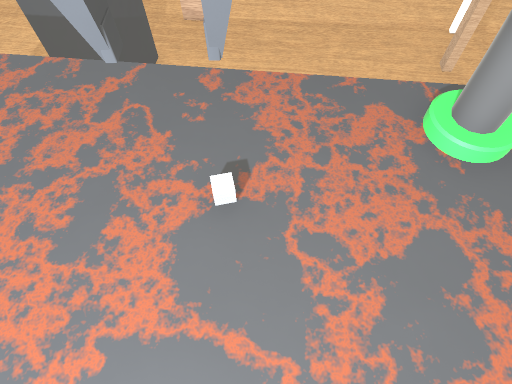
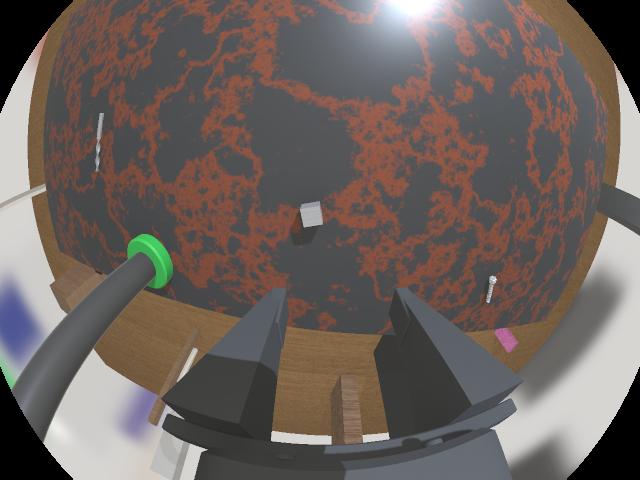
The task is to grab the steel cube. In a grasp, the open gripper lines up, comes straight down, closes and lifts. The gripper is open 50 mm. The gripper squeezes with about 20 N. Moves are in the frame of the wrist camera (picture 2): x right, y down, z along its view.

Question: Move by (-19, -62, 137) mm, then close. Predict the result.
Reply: It's held firmly, and lifts cleanly.
